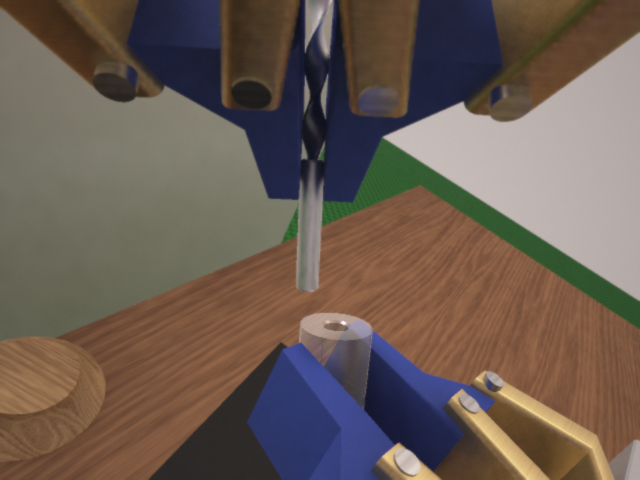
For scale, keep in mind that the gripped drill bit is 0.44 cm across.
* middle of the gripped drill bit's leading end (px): (307, 288)
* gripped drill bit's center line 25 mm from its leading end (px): (312, 157)
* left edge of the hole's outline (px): (324, 324)
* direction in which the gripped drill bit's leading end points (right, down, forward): [-0.05, 0.97, 0.24]
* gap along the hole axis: 9.5 mm
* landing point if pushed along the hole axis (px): (303, 334)
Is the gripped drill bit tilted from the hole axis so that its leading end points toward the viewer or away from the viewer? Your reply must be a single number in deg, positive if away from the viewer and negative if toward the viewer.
4
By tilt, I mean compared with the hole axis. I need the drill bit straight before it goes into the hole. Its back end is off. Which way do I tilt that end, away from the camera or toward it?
Away from the camera.
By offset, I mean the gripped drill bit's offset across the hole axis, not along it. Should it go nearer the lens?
No
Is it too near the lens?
Yes
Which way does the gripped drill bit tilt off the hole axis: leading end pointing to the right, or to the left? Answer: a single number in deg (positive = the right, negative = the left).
2
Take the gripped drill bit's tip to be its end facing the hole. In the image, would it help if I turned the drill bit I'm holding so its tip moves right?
No
